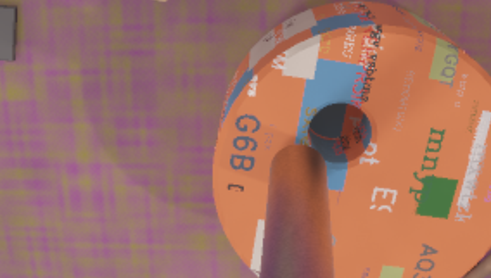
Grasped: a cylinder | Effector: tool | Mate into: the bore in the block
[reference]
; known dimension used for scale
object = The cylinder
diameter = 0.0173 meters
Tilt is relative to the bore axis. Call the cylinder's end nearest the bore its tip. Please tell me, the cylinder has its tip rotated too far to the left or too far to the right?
Too far to the right.
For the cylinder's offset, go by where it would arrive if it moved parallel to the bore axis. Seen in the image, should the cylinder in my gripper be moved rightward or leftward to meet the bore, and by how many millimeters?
Rightward, 14.6 mm
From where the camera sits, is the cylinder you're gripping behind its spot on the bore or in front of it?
Behind
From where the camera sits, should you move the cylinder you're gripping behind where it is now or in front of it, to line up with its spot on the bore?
In front
